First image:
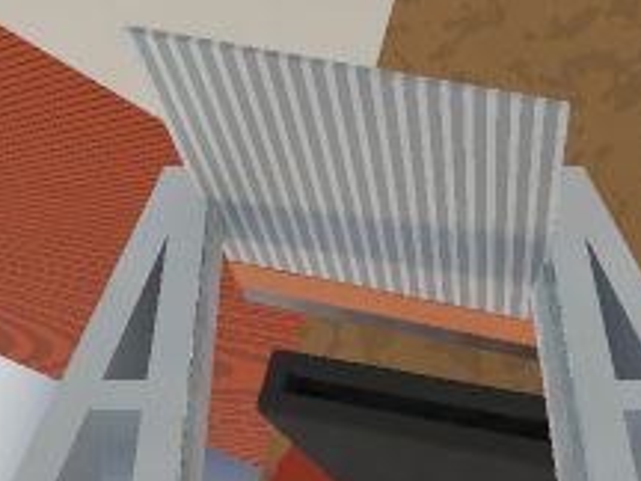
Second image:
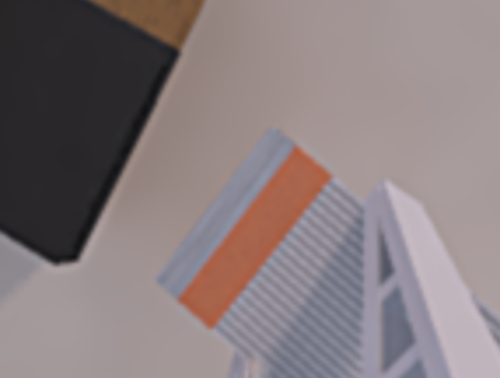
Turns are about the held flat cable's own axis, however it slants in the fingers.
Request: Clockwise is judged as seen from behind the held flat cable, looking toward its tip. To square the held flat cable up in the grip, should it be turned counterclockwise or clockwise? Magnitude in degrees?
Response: counterclockwise, 14 deg
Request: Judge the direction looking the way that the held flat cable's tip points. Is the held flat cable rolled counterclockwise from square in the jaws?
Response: no
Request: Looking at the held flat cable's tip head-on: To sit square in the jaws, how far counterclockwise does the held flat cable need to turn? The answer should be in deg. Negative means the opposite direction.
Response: -14
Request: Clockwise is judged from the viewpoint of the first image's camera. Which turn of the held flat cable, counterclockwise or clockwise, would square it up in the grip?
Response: counterclockwise
